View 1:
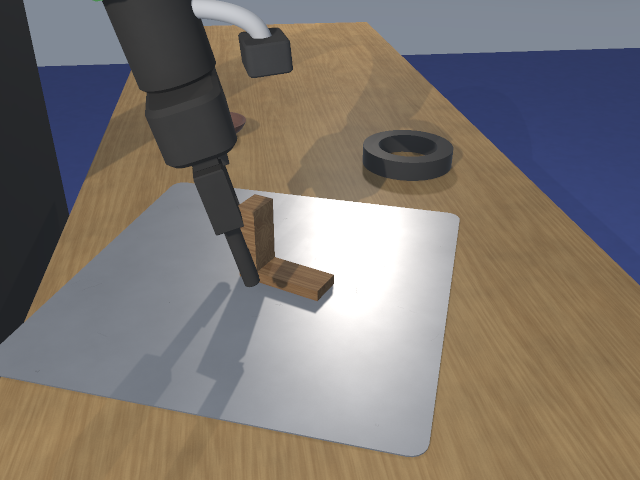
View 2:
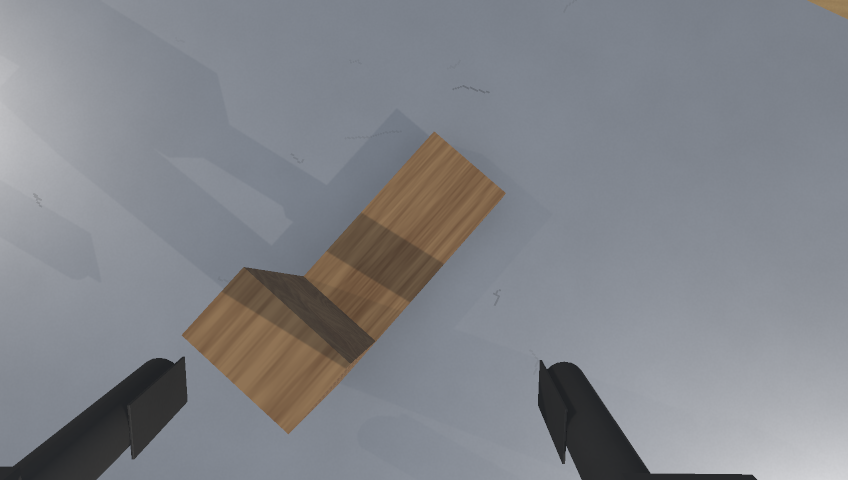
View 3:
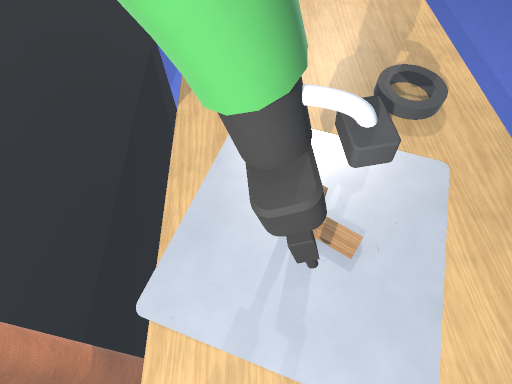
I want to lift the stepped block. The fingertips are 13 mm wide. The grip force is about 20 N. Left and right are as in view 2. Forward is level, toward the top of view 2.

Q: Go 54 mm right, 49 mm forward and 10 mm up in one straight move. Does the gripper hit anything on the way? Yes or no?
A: Yes
